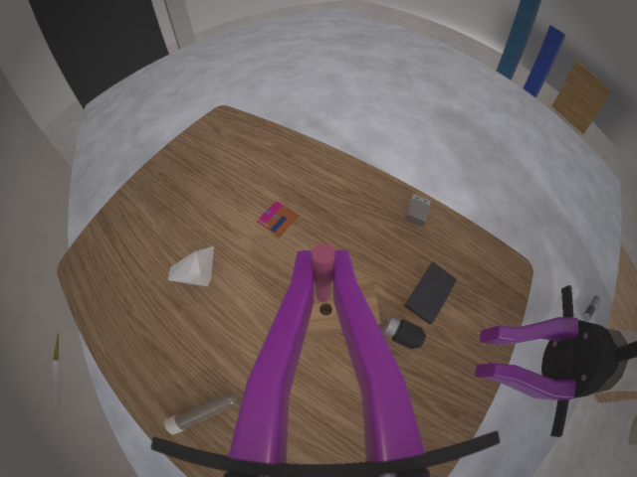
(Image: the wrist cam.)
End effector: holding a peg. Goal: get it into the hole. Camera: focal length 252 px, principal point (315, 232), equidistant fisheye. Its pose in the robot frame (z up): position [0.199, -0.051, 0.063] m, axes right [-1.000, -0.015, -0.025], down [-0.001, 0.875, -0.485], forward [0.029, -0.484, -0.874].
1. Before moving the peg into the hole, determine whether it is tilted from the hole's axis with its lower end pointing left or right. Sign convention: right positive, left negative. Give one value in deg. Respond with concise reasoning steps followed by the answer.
Lower end at (323, 295)
50 mm back along its center line: (323, 271)
If it were straight, that would be at (323, 271)
The difference has a component of 0.0 px left
At about 1.87 px/mm, that's 0.0 / 1.87 = 0.0 mm
Its back end leans asin(0.0 / 50) = 0° that way
Final answer: 0
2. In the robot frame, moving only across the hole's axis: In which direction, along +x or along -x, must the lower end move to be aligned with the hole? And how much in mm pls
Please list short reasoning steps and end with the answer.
Move right ≈ 2.2 mm, along [-1.00, -0.02, 0.00]
Move toward the bottom of the picture ≈ 4.9 mm, along [-0.02, 1.00, 0.00]
x: 2.2 × -1.0 + 4.9 × -0.02 = -2.3 mm
Final answer: 2.3 mm -x
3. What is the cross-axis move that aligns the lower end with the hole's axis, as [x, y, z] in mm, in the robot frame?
[-2.3, 4.9, 0.0]
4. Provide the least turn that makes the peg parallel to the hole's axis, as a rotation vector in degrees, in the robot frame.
[0, 0, 0]
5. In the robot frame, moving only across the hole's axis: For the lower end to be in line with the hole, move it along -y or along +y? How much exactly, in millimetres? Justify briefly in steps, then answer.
Move right ≈ 2.2 mm, along [-1.00, -0.02, 0.00]
Move toward the bottom of the picture ≈ 4.9 mm, along [-0.02, 1.00, 0.00]
y: 2.2 × -0.02 + 4.9 × 1.0 = 4.9 mm
Final answer: 4.9 mm +y
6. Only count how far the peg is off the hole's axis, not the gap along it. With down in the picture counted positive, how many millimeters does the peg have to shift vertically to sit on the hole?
4.9 mm
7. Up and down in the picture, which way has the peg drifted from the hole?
Up
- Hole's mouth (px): (325, 309)
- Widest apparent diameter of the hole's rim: 13 px
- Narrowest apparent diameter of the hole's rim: 12 px
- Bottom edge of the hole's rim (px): (325, 315)
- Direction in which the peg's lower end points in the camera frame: [0.02, 0.48, 0.87]
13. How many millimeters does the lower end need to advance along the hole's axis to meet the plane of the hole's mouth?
Hard to tell from nearly end-on: roughly 23 to 45 mm. A side view would settle it.
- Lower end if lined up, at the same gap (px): (326, 301)
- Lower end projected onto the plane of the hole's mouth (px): (323, 303)
